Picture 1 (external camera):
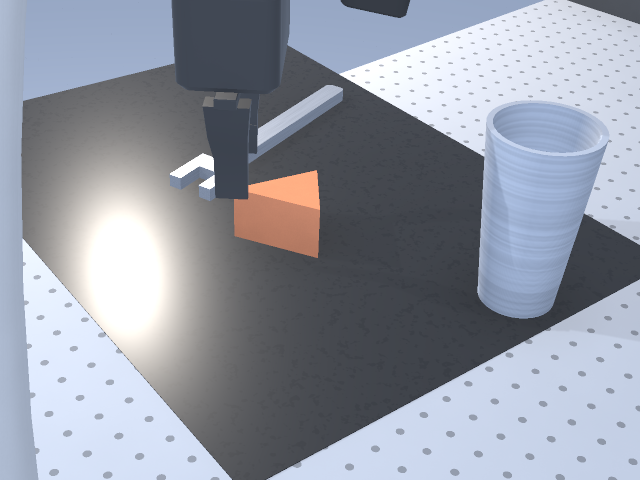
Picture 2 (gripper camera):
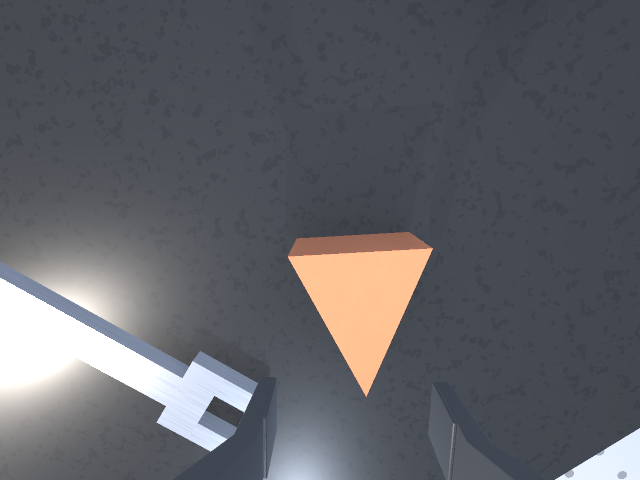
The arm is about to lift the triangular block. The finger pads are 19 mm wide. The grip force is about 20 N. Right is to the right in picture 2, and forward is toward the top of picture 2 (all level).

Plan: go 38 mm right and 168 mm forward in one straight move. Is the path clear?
No.
